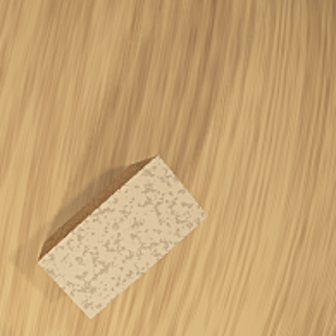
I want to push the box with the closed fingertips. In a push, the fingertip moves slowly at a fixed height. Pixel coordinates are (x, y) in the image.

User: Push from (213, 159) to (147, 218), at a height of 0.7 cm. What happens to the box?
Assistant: It slides, and turns clockwise by about 15° (seen from above).
